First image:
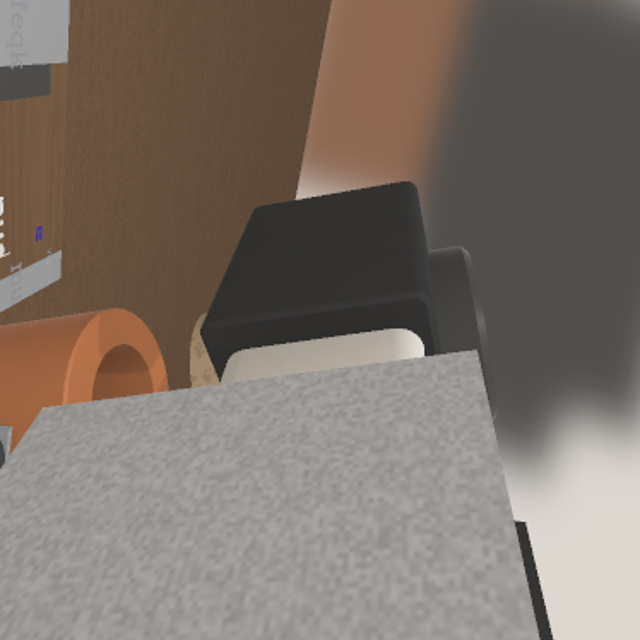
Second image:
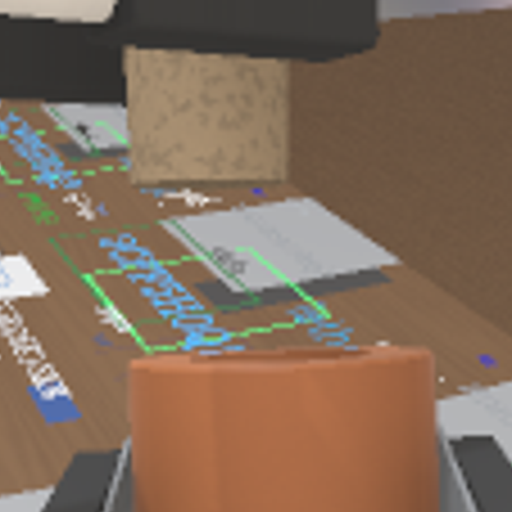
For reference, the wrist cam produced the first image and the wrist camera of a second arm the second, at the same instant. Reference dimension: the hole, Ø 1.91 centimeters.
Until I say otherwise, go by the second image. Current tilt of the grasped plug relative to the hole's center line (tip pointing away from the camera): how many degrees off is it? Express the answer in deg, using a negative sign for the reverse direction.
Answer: 0
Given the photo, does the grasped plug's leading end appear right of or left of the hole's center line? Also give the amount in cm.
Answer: Left, 0.68 cm
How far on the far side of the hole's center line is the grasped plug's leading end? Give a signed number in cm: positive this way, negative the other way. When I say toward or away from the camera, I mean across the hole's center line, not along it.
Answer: 0.42
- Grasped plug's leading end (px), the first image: [213, 368]
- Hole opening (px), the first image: [125, 402]
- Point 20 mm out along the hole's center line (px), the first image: [241, 387]
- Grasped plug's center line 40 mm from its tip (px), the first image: [480, 332]
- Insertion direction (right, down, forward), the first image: [-0.98, 0.16, 0.13]
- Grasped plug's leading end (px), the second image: [209, 184]
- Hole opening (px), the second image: [280, 356]
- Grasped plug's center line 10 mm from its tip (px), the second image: [207, 92]
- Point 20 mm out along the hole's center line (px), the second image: [273, 165]
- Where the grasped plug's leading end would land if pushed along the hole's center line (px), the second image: [215, 356]
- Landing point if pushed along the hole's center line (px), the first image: [99, 383]
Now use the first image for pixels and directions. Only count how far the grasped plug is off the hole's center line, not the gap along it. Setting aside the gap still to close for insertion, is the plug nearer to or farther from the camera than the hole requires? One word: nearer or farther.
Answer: nearer
